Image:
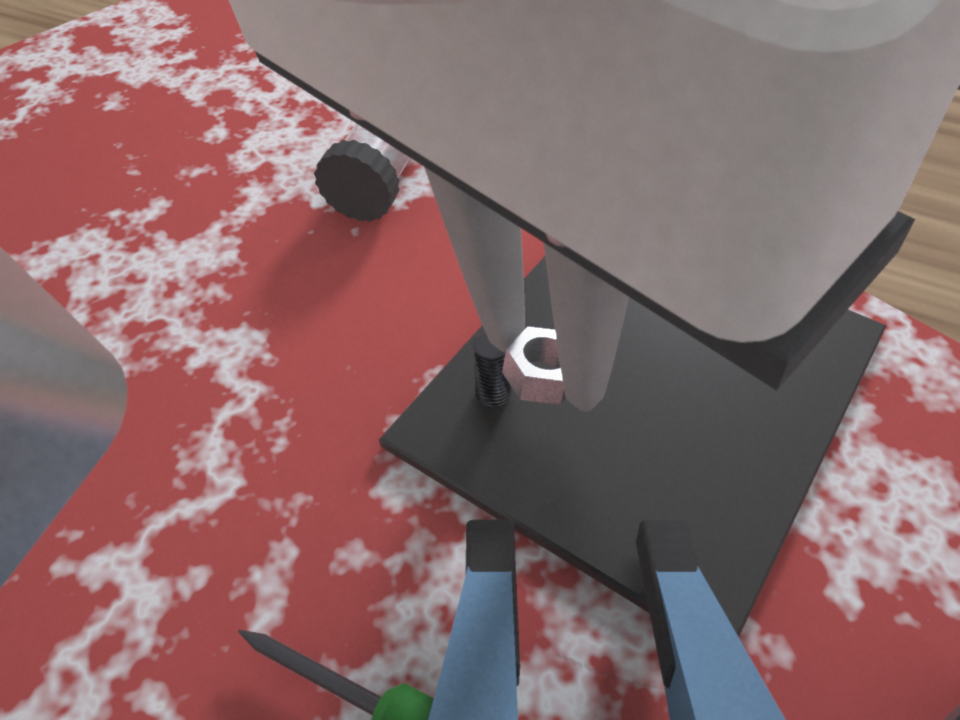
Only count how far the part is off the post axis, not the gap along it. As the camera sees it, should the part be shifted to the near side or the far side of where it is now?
the far side
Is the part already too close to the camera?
Yes
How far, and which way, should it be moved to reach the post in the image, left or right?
9 mm left
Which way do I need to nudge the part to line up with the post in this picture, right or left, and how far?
Left, 9 mm
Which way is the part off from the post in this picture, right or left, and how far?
Right, 9 mm
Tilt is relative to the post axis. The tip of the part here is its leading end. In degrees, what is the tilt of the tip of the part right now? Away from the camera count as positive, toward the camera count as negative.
-6°
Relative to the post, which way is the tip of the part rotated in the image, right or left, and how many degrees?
Left, 6 degrees
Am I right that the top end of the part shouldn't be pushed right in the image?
Yes
